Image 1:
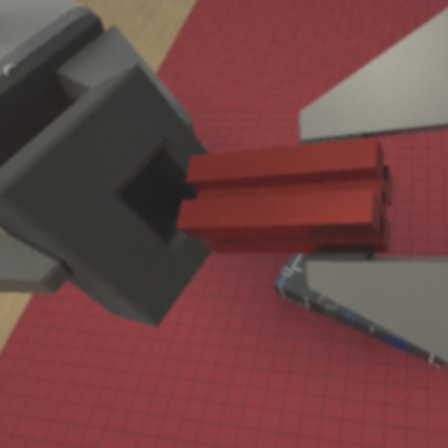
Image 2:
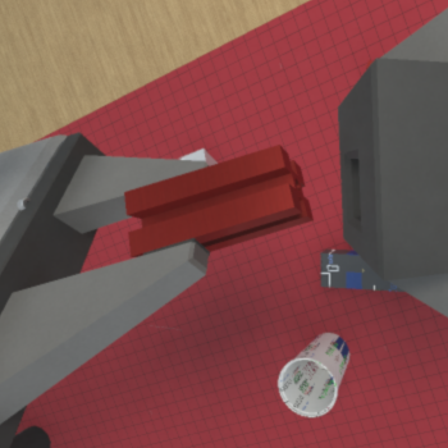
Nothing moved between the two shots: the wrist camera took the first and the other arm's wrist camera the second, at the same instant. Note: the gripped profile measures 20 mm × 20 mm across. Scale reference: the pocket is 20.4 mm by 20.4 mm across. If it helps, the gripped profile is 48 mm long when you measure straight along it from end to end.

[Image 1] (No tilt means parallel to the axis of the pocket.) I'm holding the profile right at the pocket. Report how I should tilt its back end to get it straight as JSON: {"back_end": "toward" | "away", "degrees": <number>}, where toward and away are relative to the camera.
{"back_end": "toward", "degrees": 21}
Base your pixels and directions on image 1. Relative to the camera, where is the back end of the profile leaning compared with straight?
Away from the camera
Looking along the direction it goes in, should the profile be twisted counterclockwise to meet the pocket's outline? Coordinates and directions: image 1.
No.
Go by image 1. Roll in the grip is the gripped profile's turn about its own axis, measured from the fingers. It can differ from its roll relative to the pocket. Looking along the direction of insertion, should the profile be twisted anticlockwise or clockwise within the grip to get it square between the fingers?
anticlockwise
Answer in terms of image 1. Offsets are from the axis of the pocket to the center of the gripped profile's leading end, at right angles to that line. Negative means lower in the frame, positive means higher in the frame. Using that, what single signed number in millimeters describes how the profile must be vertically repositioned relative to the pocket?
+3.9 mm
